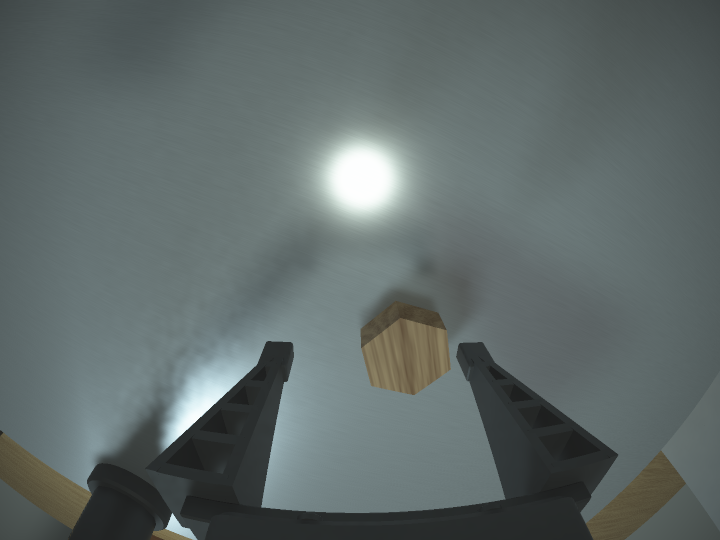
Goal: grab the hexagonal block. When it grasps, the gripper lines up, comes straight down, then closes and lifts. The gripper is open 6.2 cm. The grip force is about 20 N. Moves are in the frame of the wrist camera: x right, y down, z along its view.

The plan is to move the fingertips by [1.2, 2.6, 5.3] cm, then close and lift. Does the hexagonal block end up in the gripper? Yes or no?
No

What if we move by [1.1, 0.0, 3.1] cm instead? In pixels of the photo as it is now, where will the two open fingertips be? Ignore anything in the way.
[329, 335] and [460, 334]

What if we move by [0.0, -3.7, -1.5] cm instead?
[284, 248] and [470, 252]
